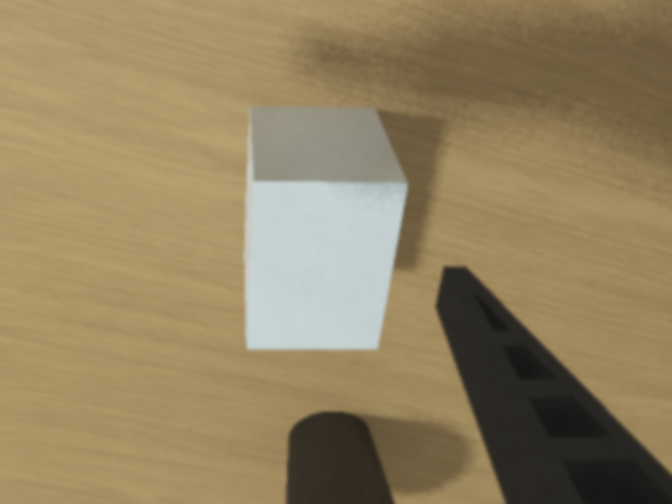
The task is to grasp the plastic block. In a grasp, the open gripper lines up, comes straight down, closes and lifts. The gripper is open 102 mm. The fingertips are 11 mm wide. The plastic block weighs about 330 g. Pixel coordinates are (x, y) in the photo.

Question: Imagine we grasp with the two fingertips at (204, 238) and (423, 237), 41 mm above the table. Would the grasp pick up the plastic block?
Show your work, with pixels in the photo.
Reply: Way in: clear.
The fingers overlap it by 23 mm from their tips.
Width at the pads: 60 mm
Once gripped, the pads press on it head-on.
Weight: about 330 g
Center of mass: (312, 225), 2 mm horizontally from the middle of where it's gripped
The pads can hold that.
Answer: Yes.
